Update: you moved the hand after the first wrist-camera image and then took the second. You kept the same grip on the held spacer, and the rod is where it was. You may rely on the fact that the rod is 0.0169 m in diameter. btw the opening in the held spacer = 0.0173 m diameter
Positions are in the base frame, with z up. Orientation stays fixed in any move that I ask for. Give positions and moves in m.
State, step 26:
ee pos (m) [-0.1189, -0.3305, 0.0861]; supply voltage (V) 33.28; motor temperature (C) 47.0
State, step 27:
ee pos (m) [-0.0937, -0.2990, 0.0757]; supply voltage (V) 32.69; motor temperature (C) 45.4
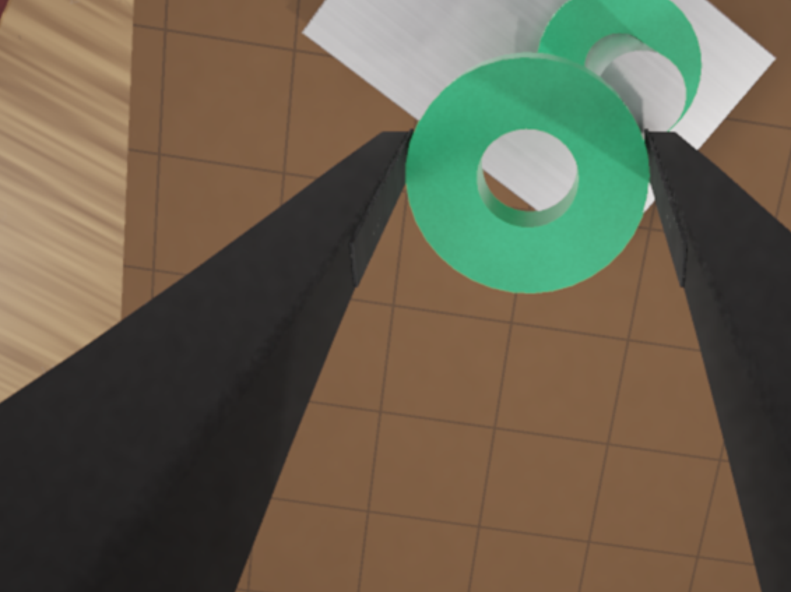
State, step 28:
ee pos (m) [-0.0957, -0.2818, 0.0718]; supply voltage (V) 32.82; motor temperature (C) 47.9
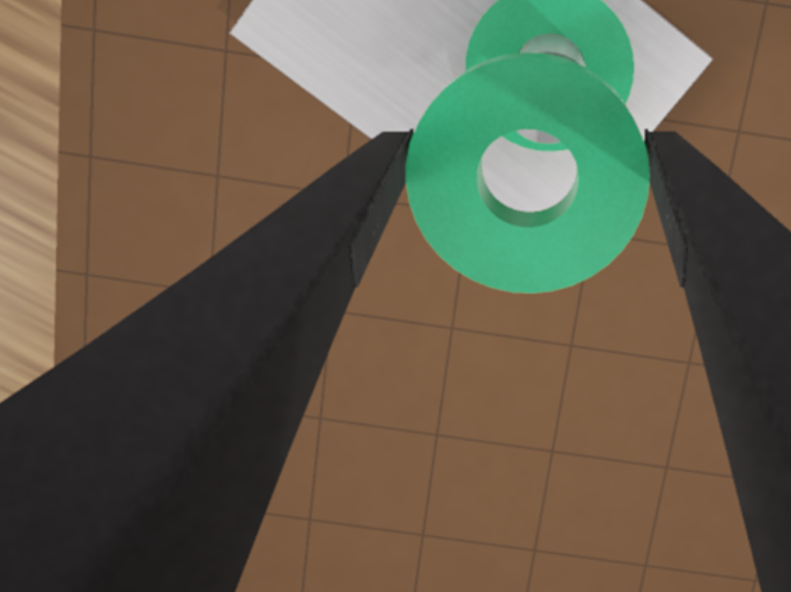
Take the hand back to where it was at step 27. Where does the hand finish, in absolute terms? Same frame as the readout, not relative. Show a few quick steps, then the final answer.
Now at [-0.0957, -0.2818, 0.0718]
Move by [0.0020, -0.0172, 0.0039]
x: -0.0957 + 0.0020 = -0.0937
y: -0.2818 - 0.0172 = -0.2990
z: 0.0718 + 0.0039 = 0.0757
Answer: [-0.0937, -0.2990, 0.0757]
